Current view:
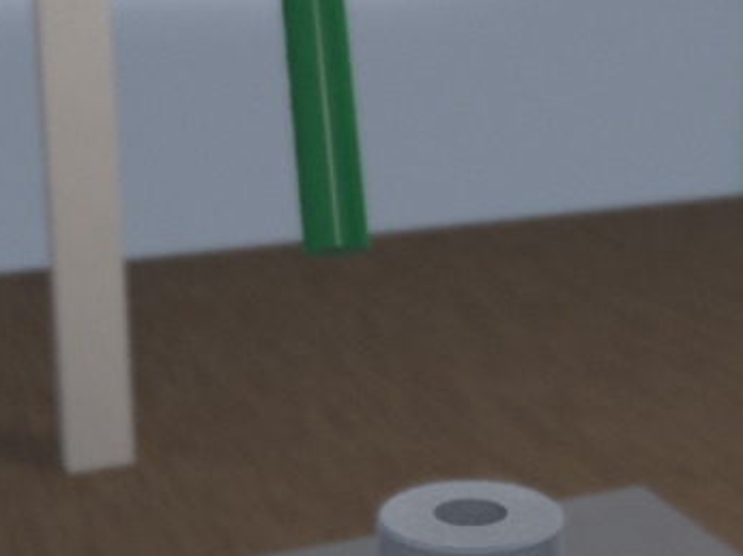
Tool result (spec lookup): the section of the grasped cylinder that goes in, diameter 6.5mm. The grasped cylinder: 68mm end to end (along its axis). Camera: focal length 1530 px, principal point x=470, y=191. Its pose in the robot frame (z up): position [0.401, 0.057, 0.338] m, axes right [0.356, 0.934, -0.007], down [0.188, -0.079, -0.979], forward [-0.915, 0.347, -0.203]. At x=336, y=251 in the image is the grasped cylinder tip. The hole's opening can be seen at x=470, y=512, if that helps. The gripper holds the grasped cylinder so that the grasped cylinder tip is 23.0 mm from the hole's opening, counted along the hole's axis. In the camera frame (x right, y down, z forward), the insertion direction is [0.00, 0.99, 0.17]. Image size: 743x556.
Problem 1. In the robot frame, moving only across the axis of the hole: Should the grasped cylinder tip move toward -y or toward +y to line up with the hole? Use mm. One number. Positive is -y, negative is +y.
-8.8
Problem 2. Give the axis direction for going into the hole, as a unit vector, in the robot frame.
[0.03, -0.02, -1.00]
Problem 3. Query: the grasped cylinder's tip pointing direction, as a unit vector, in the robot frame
[0.40, -0.04, -0.91]
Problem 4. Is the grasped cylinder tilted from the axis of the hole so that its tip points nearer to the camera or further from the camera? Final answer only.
Nearer
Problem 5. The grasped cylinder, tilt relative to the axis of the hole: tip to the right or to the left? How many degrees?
Right, 5 degrees
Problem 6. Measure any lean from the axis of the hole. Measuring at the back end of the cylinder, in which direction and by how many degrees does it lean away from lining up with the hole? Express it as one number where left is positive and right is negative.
+5°
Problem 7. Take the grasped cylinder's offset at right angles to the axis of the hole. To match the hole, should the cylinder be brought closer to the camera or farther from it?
Closer
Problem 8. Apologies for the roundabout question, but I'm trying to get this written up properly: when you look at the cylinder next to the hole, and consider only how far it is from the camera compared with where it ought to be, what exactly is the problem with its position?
It's too far from the camera
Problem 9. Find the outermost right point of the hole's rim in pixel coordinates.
x=507, y=511
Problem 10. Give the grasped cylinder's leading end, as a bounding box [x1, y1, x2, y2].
[303, 245, 369, 257]
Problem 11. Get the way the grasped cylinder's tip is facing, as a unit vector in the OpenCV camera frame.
[0.11, 0.97, -0.20]
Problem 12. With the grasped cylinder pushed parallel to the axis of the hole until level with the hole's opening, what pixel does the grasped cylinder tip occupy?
x=340, y=477
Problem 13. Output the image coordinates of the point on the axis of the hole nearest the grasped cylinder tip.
x=470, y=272
